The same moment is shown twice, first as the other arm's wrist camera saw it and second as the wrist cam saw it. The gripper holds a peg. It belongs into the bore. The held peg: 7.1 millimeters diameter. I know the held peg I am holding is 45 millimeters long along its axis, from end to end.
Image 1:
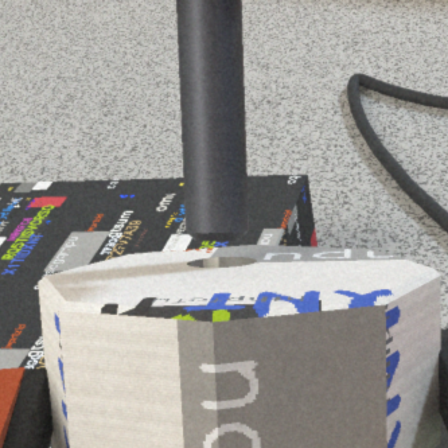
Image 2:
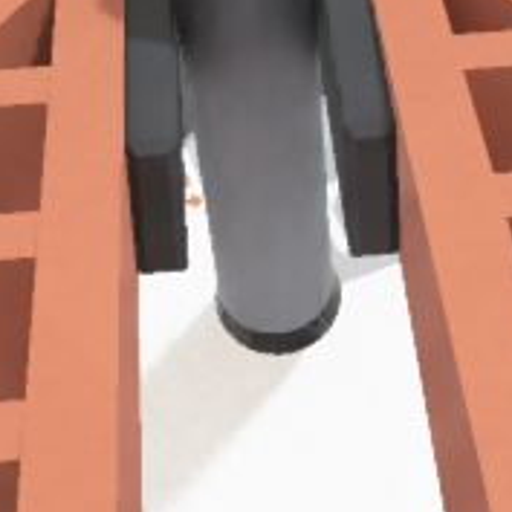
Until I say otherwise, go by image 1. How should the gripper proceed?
Swing the peg's tail end 4 degrees to the near side, pivoting on its tip. Then slide it straight in.
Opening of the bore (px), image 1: [222, 262]
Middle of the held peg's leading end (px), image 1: [217, 239]
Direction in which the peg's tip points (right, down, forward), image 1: [0.02, 0.99, 0.17]
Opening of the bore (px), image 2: [278, 295]
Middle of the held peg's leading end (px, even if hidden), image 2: [275, 287]
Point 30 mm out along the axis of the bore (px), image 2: [262, 67]
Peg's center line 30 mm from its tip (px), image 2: [247, 23]
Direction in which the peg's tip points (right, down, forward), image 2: [0.02, 0.58, 0.82]
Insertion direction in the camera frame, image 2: [0.00, 0.53, 0.85]
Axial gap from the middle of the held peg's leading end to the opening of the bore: 2.6 mm
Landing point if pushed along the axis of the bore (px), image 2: [276, 304]
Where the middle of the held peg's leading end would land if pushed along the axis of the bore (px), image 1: [218, 263]
